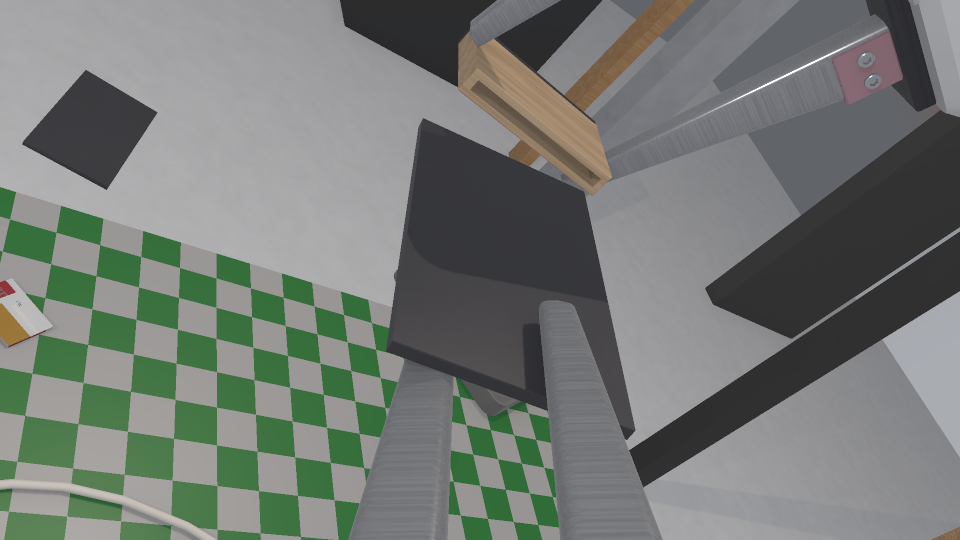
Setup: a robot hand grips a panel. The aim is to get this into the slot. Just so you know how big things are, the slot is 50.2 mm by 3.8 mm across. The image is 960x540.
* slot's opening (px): (538, 136)
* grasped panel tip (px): (503, 159)
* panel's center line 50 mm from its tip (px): (509, 266)
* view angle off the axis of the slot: 27.5°
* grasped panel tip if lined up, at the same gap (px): (544, 173)
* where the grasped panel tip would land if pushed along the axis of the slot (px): (500, 122)
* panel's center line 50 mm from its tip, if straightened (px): (513, 269)
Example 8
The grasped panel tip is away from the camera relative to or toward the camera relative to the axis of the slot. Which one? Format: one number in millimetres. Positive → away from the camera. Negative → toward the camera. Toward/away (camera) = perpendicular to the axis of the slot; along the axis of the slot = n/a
-6.0
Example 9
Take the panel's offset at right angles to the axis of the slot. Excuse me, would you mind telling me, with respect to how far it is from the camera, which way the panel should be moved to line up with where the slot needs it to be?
Farther from the camera
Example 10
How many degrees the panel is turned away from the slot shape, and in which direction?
13.9° counterclockwise
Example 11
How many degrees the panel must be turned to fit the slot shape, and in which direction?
13.9° clockwise
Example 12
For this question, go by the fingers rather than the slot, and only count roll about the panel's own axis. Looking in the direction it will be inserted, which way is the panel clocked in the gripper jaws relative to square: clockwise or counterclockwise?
Clockwise
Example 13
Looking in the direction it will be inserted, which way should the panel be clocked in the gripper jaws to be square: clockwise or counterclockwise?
Counterclockwise
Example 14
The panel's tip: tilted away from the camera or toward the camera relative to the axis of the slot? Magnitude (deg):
away, 1.1°
